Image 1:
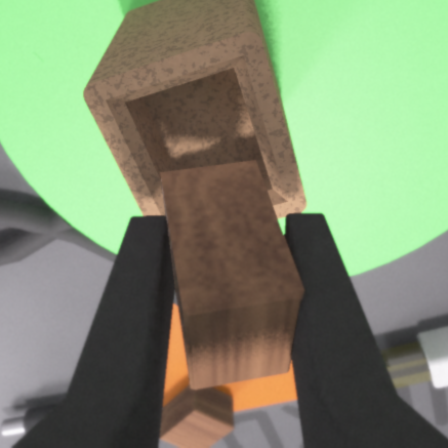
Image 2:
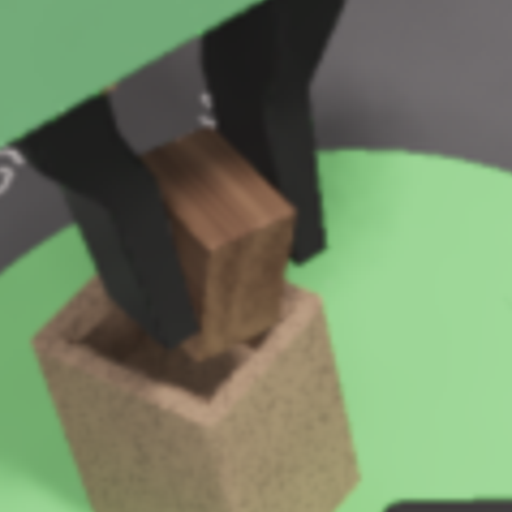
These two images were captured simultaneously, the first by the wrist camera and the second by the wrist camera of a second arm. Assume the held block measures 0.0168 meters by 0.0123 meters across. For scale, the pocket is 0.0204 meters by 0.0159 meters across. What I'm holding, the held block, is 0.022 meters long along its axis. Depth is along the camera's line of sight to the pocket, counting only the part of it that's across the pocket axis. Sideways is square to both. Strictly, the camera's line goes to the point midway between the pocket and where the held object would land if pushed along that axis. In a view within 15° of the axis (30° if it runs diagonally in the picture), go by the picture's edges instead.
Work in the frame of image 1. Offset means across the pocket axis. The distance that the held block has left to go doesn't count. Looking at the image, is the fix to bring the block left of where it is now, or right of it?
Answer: The fix is to bring it left.
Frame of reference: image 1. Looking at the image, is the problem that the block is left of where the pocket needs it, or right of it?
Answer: It's right of it.
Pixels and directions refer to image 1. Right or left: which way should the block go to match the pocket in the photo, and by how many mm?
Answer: Left, 1 mm
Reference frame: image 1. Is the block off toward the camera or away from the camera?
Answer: away from the camera
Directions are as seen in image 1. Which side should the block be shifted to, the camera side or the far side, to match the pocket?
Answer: The camera side, 5 mm.
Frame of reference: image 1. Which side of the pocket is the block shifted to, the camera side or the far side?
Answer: The far side, 5 mm.
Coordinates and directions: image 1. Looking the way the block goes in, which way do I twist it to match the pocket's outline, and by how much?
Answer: Counterclockwise, 17°
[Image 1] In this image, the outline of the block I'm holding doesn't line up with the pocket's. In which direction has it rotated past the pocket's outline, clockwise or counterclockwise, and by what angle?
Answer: Clockwise, 17°.
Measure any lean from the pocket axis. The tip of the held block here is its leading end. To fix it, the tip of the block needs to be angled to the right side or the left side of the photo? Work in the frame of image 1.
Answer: It needs to be angled to the right side.
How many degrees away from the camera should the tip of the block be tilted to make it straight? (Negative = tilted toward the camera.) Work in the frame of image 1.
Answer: 9°
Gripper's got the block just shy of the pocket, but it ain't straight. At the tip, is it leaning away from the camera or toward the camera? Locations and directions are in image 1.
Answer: Toward
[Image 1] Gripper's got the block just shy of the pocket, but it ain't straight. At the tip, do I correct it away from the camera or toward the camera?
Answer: Away
